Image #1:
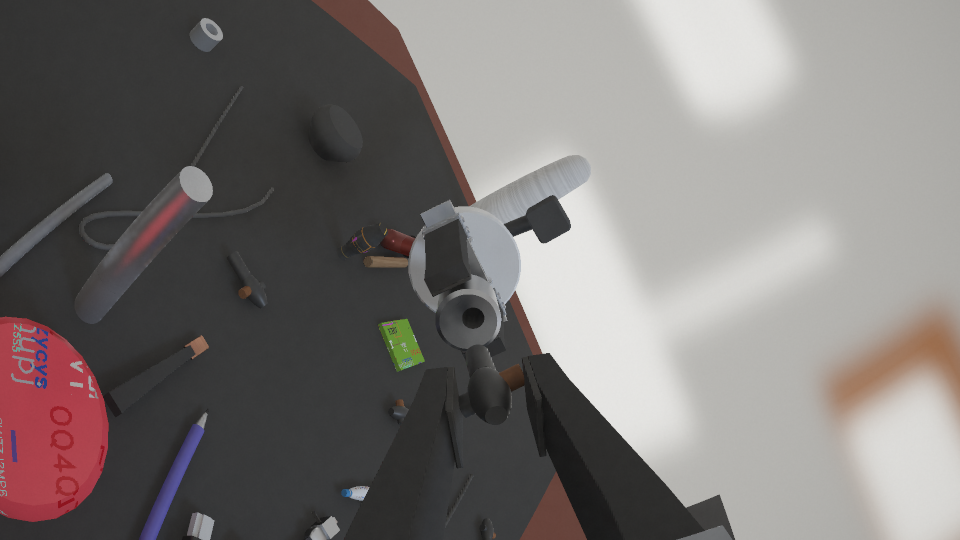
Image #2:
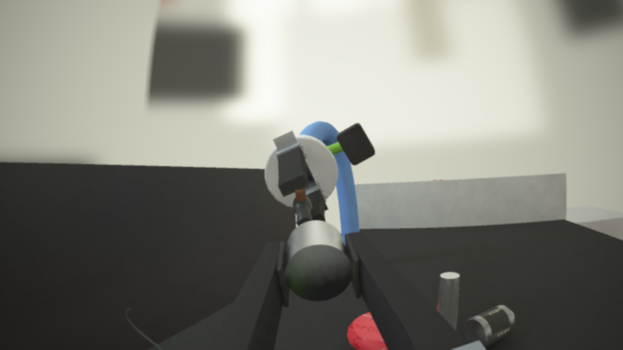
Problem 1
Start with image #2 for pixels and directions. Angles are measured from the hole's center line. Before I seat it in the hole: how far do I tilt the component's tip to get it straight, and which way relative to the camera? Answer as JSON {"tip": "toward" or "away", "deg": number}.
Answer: {"tip": "toward", "deg": 4.5}
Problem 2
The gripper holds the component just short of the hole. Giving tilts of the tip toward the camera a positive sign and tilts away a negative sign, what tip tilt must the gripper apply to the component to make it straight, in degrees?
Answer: +4.5°
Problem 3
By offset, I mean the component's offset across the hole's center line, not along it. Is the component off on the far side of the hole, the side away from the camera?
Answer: Yes
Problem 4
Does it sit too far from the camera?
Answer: Yes.
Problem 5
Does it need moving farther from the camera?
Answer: No.
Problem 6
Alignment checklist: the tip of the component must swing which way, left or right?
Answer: left
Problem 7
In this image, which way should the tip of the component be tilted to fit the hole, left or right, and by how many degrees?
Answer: Left, 2.7 degrees
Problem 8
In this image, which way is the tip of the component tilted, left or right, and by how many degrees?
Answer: Right, 2.7 degrees
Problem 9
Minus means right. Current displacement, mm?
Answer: 6 mm
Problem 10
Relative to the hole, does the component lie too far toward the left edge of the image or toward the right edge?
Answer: It lies too far toward the left edge.
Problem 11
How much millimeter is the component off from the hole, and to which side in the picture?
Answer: 6 mm to the left
